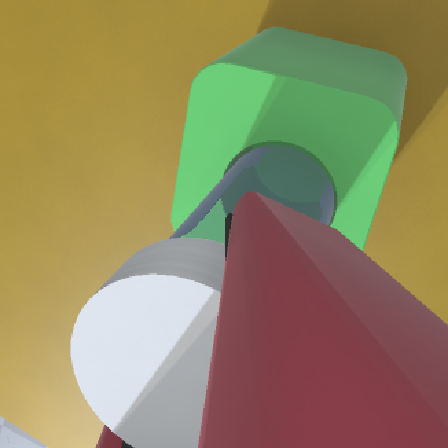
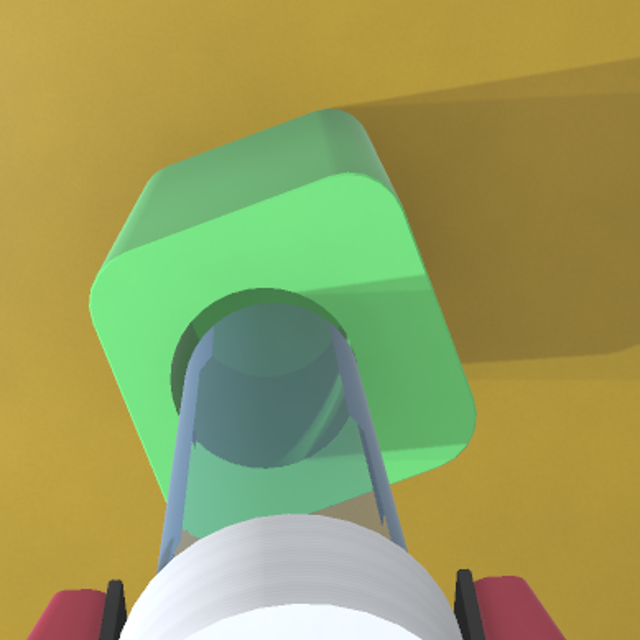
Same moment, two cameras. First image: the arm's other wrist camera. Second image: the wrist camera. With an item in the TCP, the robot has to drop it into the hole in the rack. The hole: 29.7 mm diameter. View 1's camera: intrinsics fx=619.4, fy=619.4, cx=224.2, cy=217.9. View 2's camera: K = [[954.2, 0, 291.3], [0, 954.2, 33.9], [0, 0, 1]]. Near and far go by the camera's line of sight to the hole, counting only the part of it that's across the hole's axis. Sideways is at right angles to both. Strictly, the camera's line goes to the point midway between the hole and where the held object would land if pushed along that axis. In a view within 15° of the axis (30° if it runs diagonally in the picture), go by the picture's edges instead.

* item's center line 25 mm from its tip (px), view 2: (277, 472)
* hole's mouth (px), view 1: (277, 197)
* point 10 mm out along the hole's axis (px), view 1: (268, 213)
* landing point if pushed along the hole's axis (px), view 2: (272, 379)
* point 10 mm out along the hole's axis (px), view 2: (263, 409)
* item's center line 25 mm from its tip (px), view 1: (255, 238)
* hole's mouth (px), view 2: (264, 378)
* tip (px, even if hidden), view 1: (278, 197)
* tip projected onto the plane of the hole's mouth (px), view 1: (280, 194)
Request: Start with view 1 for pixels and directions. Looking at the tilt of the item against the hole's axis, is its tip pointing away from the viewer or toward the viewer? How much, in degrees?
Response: away, 2 degrees
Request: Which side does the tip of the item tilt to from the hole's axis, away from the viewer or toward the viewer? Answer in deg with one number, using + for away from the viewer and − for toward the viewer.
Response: +2
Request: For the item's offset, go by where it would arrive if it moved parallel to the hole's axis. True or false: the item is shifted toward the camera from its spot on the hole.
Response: True
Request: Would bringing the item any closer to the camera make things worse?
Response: Yes
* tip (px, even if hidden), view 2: (272, 385)
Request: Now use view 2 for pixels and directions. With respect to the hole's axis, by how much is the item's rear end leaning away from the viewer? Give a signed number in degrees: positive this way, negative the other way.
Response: -1
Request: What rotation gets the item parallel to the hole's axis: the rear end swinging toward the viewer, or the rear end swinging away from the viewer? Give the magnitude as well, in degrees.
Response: away, 1 degree
